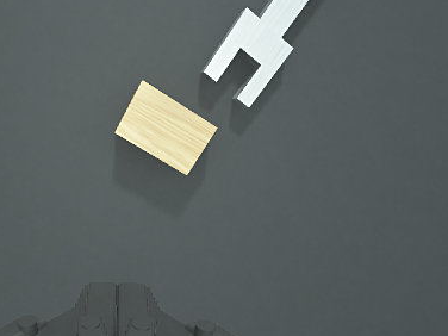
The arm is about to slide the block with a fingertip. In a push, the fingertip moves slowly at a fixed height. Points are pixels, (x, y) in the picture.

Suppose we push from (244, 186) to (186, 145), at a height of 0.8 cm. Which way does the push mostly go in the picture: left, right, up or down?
left

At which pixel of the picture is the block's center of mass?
(164, 129)

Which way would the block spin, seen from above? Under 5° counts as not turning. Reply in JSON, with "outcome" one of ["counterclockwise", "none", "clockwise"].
{"outcome": "none"}
